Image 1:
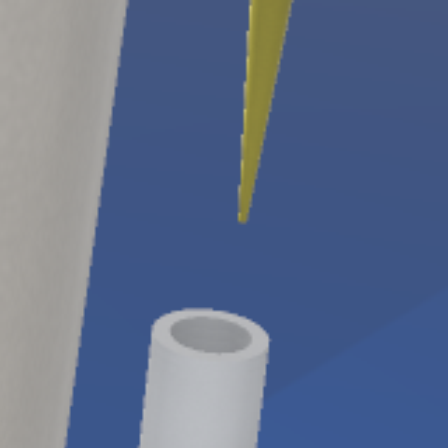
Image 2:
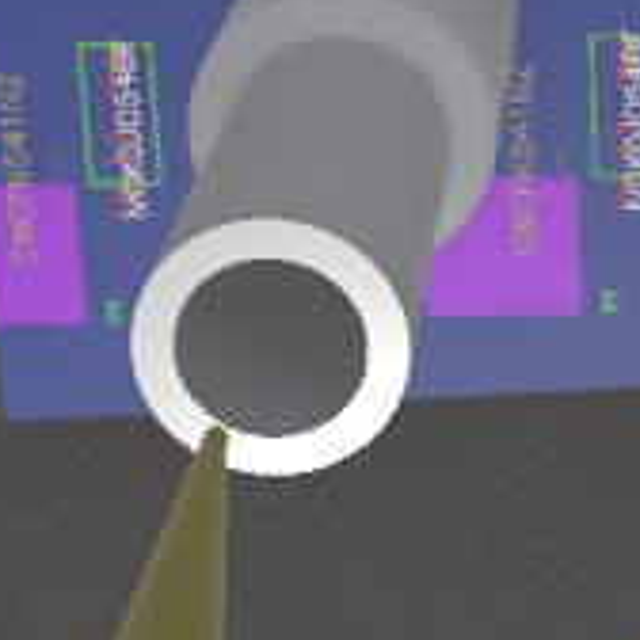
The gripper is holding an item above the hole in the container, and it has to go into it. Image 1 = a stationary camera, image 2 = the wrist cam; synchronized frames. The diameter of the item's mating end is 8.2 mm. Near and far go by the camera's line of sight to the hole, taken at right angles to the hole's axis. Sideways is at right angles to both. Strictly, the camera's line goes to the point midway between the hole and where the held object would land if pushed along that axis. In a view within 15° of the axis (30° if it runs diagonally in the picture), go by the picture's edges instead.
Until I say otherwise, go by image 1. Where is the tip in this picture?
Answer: [242, 220]
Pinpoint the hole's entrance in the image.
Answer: [210, 334]
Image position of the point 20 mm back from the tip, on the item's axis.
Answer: [254, 126]
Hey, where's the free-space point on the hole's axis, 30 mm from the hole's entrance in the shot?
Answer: [227, 190]
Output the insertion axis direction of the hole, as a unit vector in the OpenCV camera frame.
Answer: [-0.10, 0.95, 0.31]
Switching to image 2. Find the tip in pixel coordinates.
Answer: [216, 436]
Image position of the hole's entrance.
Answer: [270, 349]
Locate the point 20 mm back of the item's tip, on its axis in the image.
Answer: [191, 547]
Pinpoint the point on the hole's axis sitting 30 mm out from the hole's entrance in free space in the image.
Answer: [214, 518]
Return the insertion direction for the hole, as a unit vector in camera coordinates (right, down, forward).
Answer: [-0.04, -0.31, 0.95]
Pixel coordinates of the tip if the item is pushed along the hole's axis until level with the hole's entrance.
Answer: [264, 301]
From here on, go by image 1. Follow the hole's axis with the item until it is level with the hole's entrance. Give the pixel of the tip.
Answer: [227, 342]
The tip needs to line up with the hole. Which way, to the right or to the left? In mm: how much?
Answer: 3.4 mm left
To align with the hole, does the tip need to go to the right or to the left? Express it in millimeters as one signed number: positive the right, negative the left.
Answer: -3.4
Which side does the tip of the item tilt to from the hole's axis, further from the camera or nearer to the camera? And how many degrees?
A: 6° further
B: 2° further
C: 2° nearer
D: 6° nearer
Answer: A
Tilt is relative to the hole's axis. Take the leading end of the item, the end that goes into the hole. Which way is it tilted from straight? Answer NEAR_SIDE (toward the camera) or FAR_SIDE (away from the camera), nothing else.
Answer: FAR_SIDE
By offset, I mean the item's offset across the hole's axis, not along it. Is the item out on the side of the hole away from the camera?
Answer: No
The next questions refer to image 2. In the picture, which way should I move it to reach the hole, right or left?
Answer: right
